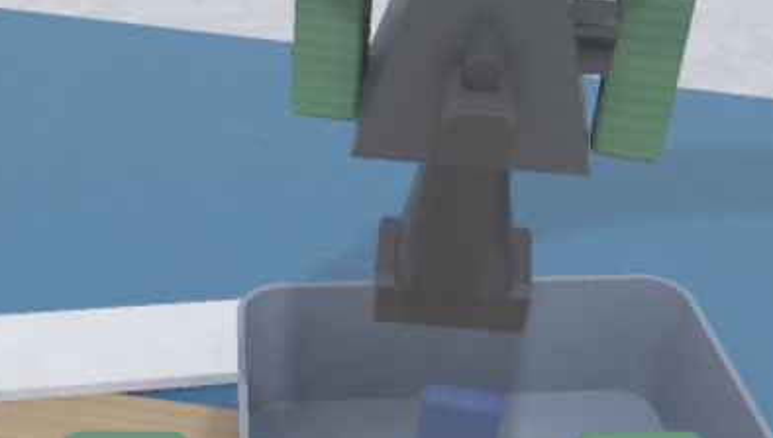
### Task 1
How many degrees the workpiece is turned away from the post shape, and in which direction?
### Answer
6° counterclockwise
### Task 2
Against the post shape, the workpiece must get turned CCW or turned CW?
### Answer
CW
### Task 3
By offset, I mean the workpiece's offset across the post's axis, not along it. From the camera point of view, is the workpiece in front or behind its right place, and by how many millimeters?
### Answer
Behind, 2.8 mm
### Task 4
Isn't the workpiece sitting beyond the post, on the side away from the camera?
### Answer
Yes
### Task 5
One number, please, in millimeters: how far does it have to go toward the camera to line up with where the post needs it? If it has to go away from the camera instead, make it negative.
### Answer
+2.8 mm
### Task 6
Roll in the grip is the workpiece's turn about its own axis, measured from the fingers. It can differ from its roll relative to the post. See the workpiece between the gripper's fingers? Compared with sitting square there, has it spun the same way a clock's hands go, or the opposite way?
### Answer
It has spun the opposite way to a clock's hands, by 6°.
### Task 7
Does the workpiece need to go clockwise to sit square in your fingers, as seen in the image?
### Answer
Yes
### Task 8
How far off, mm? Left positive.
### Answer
5.0 mm
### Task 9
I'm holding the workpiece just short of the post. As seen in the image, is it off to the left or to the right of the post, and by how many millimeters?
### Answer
To the left, 5.0 mm
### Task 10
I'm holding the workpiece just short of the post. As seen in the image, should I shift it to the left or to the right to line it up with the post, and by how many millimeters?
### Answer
To the right, 5.0 mm
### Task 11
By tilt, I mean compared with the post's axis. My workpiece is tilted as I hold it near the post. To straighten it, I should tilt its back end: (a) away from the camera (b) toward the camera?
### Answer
a
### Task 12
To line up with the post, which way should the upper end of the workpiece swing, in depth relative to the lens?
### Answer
Away from the lens
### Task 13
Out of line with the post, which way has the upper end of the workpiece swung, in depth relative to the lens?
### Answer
Toward the lens
